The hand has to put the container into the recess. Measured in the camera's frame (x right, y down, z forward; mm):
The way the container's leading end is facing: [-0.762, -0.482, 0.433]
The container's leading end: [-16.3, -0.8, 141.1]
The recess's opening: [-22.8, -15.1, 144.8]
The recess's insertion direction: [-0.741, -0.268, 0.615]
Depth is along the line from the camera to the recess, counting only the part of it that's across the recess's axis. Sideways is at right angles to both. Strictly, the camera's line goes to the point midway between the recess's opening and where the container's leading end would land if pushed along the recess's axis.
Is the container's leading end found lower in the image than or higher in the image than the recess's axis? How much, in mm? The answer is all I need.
11.3 mm lower
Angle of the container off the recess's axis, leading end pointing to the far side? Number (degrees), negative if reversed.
-12
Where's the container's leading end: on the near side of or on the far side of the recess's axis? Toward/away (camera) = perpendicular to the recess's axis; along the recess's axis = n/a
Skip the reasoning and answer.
Far side
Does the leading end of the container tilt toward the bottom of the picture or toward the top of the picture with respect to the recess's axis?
Up
